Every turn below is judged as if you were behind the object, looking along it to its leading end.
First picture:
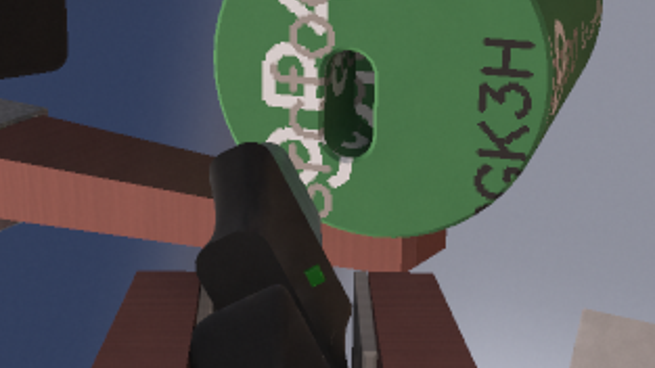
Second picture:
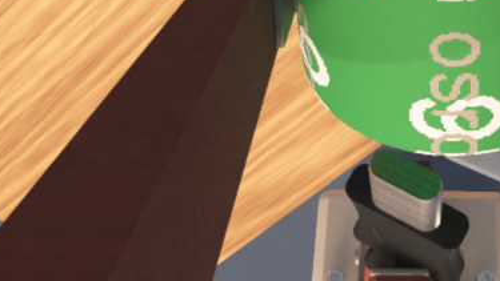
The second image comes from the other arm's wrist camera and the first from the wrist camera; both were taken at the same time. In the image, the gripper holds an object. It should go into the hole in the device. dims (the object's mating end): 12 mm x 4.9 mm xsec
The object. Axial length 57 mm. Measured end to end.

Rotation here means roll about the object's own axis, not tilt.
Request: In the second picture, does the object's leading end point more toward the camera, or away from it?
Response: toward
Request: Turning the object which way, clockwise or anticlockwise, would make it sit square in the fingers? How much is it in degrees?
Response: 27° clockwise
